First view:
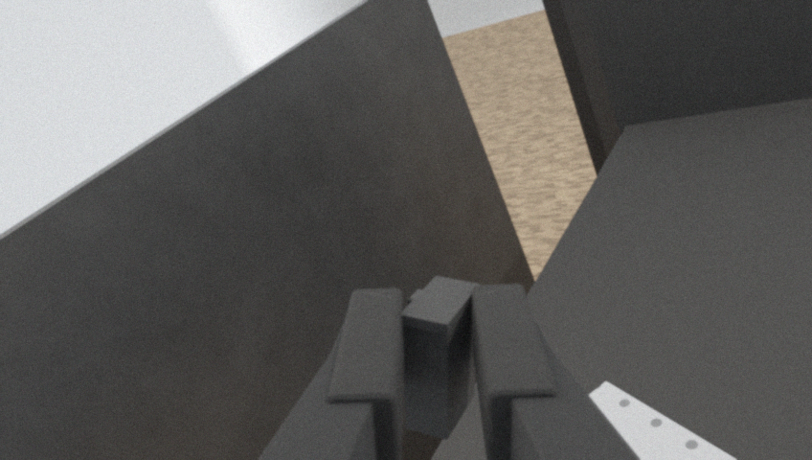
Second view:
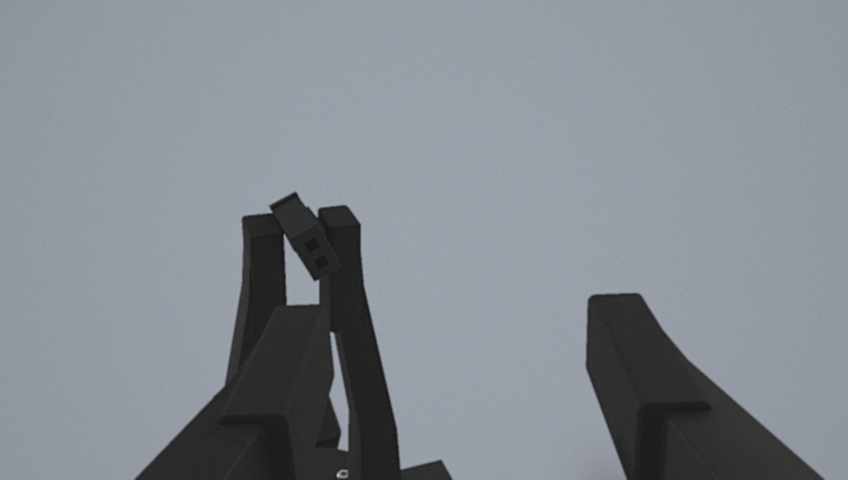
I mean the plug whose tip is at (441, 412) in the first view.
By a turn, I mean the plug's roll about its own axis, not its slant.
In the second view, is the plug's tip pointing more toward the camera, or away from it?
Toward
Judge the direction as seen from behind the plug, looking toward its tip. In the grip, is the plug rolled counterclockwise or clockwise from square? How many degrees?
Clockwise, 24°
